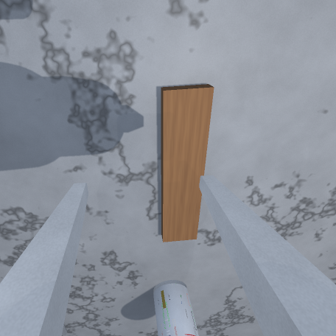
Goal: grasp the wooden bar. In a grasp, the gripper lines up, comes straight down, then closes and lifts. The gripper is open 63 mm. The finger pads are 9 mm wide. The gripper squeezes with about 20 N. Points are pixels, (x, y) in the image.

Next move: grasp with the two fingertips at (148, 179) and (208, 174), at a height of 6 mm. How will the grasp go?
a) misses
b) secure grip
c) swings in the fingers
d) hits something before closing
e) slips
b
